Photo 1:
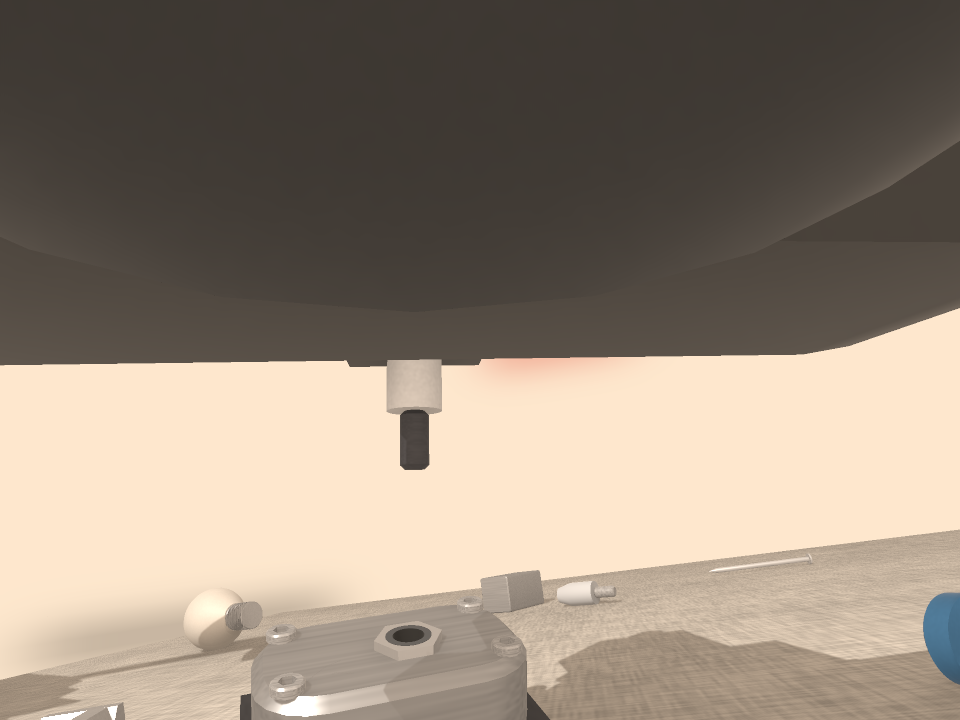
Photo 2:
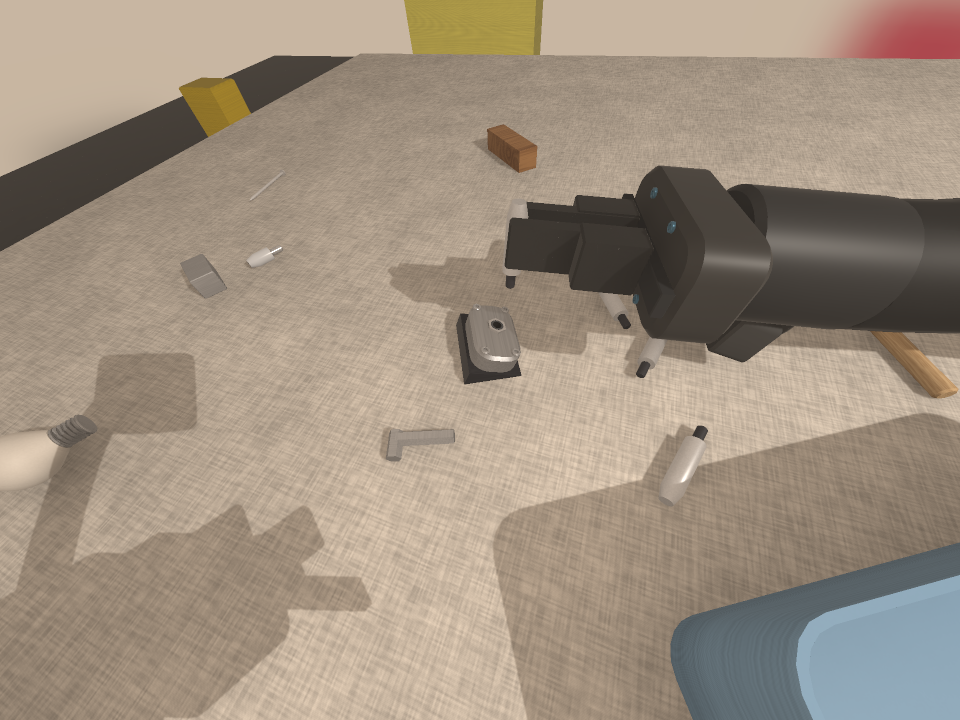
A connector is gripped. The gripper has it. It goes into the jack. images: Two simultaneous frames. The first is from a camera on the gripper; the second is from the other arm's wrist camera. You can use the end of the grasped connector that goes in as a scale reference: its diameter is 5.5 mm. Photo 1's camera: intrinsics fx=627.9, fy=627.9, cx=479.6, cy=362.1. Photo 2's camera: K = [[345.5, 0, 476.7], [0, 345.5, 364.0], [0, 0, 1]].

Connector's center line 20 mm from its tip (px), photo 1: (414, 365)
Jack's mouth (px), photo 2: (497, 324)
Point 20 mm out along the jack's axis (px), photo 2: (506, 302)
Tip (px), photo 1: (414, 469)
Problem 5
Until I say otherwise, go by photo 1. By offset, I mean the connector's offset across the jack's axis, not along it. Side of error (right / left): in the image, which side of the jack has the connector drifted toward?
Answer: Right
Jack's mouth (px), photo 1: (408, 635)
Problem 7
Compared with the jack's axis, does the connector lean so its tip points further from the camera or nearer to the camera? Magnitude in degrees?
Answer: Nearer, 14°
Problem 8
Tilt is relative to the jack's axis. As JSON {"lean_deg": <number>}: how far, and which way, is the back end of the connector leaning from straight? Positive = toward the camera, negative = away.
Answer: {"lean_deg": -14}
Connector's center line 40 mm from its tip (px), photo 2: (517, 220)
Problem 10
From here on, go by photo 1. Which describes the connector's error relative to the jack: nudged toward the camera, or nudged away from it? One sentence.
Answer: It's nudged away from the camera.
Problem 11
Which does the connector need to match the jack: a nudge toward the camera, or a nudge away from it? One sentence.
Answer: It needs a nudge toward the camera.
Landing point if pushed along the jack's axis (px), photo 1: (416, 630)
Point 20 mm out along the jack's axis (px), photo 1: (407, 527)
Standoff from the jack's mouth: 30 mm
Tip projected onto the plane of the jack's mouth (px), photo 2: (494, 322)
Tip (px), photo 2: (509, 286)
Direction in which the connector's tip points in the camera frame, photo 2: [-0.02, 0.65, 0.76]
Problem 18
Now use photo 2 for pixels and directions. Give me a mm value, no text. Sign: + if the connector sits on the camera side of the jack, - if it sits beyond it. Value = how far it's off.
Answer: -1
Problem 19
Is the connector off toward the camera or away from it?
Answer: away
